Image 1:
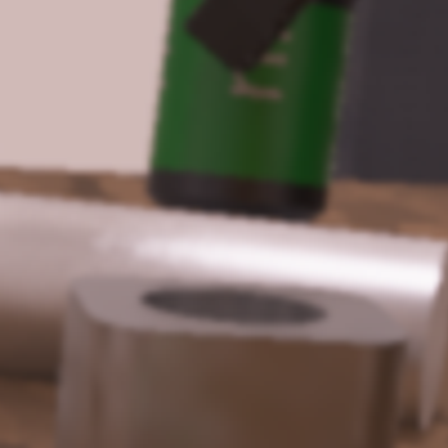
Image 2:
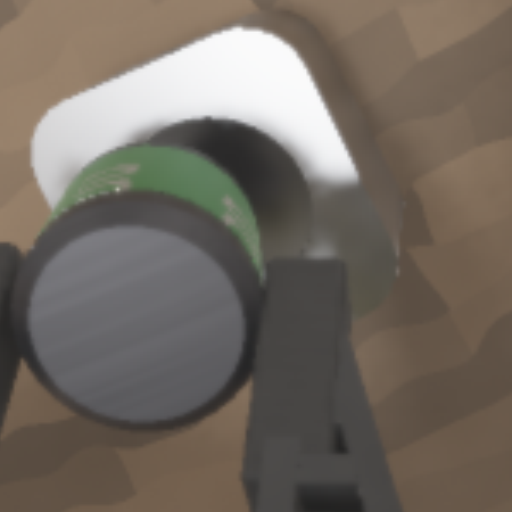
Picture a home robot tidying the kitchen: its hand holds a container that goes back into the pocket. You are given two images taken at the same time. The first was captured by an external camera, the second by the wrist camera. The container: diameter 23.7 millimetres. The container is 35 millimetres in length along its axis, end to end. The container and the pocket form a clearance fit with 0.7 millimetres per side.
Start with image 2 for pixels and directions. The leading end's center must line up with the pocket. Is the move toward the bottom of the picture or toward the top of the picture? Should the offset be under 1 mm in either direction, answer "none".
none

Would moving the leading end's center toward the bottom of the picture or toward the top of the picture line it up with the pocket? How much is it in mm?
0 mm

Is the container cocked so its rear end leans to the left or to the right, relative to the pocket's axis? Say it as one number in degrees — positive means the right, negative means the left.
9

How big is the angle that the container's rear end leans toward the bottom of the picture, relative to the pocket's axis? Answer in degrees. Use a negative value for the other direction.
-1

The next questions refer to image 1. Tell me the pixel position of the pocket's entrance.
[233, 306]

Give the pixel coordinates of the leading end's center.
[232, 217]

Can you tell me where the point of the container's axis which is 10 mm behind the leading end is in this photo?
[243, 141]

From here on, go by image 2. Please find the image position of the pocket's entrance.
[214, 210]

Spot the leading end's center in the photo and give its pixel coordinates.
[157, 233]

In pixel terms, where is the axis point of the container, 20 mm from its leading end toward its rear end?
[146, 280]

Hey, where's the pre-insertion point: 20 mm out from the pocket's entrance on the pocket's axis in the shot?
[183, 252]

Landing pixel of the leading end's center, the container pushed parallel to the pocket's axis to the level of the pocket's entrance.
[179, 208]

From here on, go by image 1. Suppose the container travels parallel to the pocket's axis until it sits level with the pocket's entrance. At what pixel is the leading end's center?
[223, 311]
